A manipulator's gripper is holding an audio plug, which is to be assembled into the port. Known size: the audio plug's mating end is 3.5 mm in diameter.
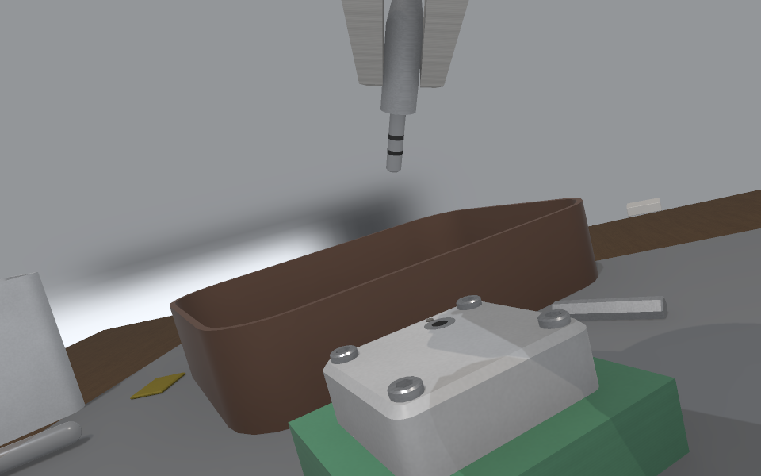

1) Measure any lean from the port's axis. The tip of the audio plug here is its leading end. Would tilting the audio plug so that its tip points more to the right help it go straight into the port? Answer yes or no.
yes
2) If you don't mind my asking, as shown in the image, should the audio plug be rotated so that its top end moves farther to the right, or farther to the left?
Its top end should move 18° farther to the left.
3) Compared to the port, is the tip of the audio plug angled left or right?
Left.
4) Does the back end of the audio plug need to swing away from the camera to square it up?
Yes
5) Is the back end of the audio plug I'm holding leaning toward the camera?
Yes.
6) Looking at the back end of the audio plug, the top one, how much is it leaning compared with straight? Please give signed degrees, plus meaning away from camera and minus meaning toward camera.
-21°
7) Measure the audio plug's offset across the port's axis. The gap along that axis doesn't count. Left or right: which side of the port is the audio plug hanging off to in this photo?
left
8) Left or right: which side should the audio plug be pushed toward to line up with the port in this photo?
right
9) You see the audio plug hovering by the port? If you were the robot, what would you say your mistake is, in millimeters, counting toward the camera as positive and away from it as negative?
+5.3 mm
